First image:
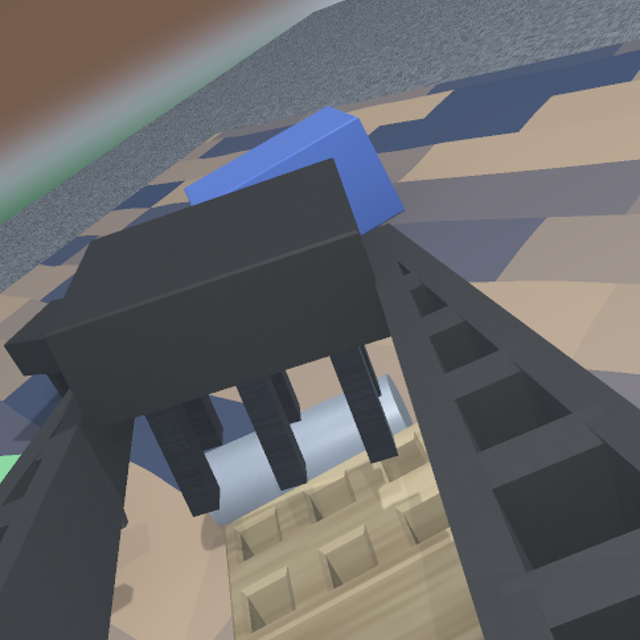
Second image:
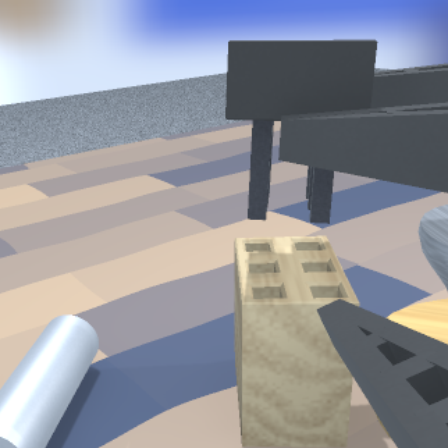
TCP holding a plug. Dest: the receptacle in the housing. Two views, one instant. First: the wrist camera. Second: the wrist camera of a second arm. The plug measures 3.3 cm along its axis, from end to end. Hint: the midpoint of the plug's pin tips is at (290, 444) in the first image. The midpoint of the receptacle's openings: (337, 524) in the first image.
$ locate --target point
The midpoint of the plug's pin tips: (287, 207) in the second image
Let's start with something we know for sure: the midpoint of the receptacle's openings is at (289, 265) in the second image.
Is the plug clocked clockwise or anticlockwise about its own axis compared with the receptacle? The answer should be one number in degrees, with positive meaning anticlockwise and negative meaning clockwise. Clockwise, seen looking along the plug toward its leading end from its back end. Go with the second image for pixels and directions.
-7

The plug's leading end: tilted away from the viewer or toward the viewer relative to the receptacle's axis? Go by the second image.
Toward

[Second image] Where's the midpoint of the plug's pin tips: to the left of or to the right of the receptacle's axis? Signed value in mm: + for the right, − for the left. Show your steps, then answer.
Leading end at (287, 207), receptacle at (289, 265)
Gap along the axis ≈ 13.9 mm
Pushed straight in, it lands at (285, 265)
Its miss has a component of 3.6 px to the left
Scale that way ≈ 4.56 px/mm
Offset = 3.6 / 4.56 = 0.8 mm
Answer: -0.8
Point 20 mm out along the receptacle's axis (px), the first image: (271, 413)
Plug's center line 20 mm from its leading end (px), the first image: (240, 323)
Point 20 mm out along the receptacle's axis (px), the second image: (292, 179)
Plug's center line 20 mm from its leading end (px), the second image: (294, 112)
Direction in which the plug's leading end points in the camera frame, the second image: [-0.01, 0.96, 0.28]
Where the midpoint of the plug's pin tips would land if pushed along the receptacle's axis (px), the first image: (335, 520)
